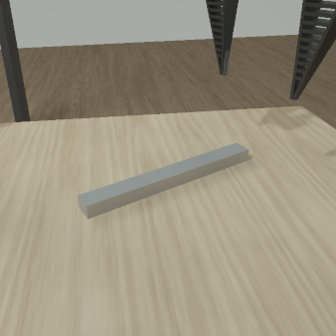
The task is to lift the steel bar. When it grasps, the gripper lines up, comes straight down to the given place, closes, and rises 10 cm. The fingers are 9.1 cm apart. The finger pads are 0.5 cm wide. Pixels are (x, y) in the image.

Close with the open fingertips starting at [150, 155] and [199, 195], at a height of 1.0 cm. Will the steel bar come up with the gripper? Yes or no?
Yes
